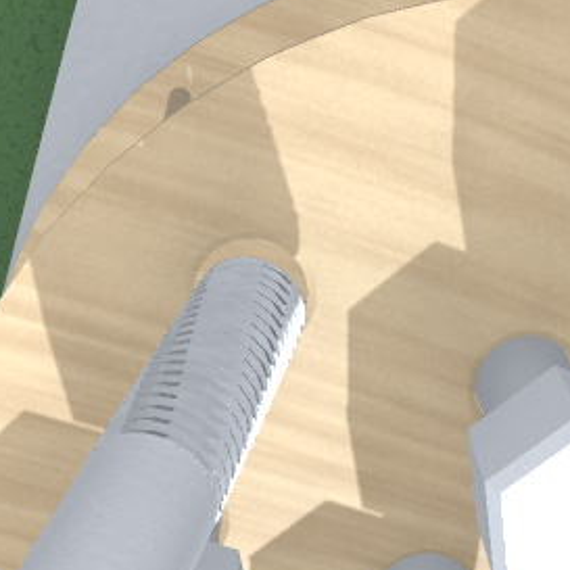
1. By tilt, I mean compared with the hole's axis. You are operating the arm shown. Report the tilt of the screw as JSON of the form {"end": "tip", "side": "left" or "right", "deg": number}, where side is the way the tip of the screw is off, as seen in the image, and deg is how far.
{"end": "tip", "side": "right", "deg": 15}

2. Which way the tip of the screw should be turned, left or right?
It should be turned to the left.

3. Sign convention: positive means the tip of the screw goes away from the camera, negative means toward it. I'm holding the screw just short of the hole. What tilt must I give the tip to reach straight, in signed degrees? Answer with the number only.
6

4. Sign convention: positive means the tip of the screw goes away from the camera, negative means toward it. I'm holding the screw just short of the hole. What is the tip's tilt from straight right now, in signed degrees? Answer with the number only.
-6
